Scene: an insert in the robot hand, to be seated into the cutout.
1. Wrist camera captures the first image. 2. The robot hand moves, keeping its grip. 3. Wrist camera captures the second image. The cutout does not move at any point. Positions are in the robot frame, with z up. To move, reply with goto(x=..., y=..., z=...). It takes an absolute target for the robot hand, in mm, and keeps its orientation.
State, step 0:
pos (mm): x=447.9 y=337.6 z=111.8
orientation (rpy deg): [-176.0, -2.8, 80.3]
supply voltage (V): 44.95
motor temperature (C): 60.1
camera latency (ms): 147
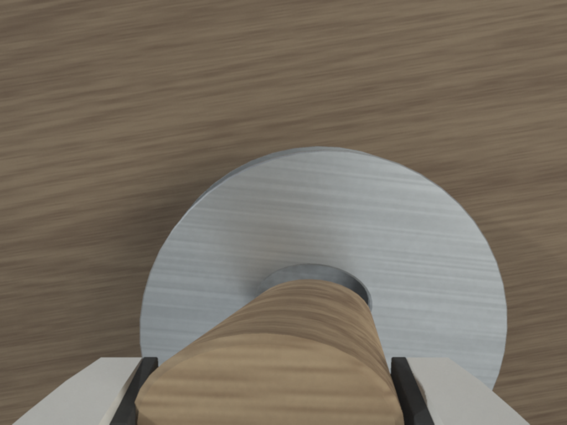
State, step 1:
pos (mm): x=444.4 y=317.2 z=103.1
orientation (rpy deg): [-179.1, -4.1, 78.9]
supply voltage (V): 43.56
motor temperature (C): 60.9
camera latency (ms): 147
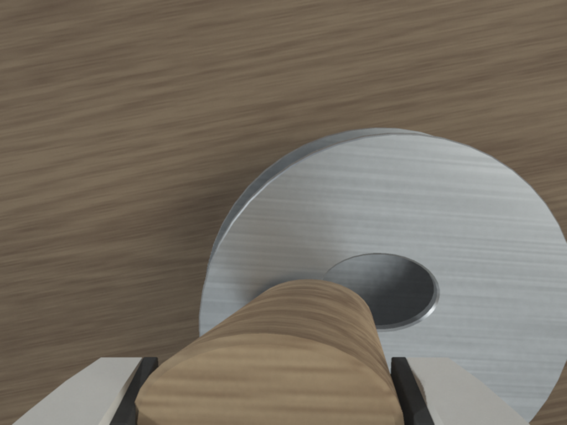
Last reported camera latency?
147 ms
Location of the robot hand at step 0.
x=447.9 y=337.6 z=111.8
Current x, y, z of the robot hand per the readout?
x=444.4 y=317.2 z=103.1
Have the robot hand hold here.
goto(x=444.4, y=317.2, z=103.1)
